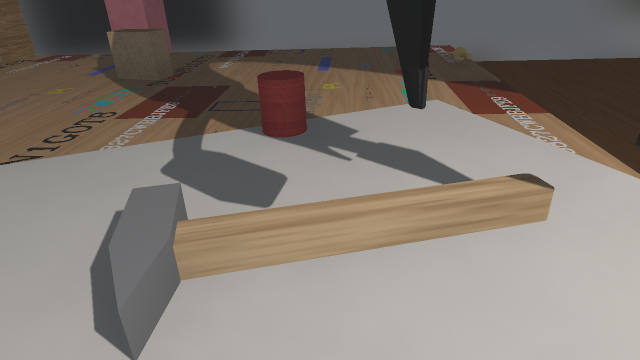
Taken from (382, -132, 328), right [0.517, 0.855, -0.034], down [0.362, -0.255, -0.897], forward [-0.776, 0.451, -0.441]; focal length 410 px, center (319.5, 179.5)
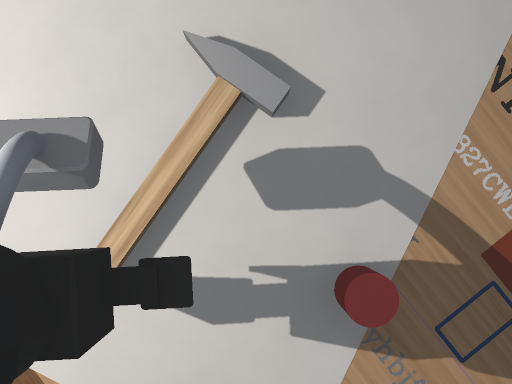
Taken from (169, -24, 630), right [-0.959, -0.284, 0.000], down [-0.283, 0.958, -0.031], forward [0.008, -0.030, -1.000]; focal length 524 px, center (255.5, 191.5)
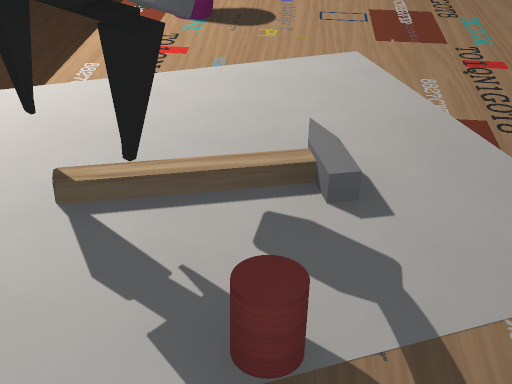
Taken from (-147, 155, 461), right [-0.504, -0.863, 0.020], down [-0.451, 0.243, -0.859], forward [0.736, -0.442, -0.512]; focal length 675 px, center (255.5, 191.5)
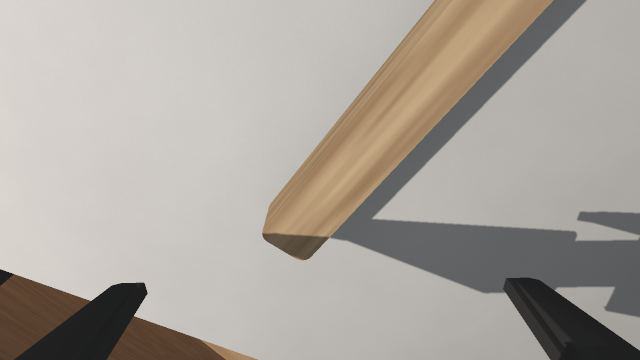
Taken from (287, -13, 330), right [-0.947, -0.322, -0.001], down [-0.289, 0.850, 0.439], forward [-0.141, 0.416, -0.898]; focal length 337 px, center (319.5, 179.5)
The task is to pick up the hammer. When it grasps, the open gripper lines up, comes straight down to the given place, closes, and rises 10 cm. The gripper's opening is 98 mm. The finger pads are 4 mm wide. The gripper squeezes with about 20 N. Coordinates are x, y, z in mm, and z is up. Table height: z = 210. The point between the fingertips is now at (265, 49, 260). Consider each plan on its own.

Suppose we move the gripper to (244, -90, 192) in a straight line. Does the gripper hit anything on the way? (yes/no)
yes

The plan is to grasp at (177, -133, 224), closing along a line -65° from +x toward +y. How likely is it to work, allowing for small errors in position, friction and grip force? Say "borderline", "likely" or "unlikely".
unlikely

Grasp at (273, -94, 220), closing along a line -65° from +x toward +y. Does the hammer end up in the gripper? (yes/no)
no

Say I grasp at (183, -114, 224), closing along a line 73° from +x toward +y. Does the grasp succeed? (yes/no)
yes

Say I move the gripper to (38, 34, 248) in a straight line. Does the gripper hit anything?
Yes.

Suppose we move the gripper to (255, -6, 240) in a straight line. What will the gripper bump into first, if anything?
Nothing
